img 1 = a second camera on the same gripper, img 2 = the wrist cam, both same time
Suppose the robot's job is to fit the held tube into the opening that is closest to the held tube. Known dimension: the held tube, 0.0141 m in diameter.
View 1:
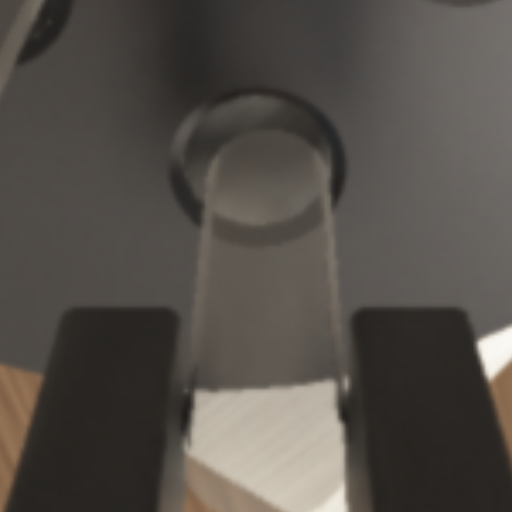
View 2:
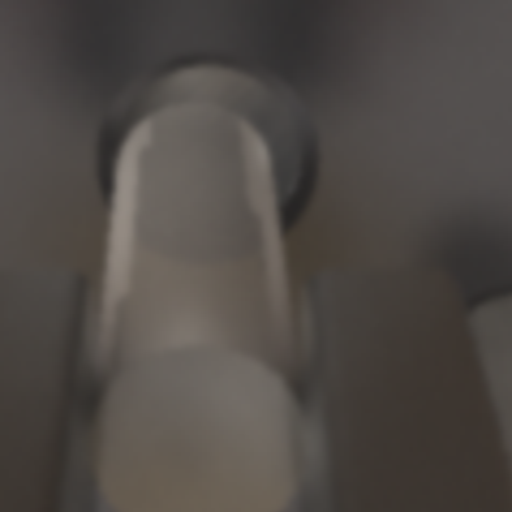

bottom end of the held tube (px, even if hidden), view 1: (268, 180)
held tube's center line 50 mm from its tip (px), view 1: (264, 456)
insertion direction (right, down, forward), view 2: [0.00, -0.26, 0.96]
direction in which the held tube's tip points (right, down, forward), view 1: [0.01, -0.40, 0.92]
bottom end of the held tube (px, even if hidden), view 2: (194, 171)
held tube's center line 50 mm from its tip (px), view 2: (198, 445)
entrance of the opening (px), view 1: (257, 169)
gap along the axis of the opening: 2.9 mm
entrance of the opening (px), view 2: (207, 160)
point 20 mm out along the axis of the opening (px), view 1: (256, 254)
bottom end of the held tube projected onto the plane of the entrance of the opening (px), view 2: (194, 160)
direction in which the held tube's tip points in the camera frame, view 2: [-0.01, -0.26, 0.96]
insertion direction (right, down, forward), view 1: [0.00, -0.40, 0.92]
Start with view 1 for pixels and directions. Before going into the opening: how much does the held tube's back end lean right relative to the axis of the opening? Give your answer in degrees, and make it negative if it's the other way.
-0.4
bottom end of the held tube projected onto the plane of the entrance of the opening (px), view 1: (268, 169)
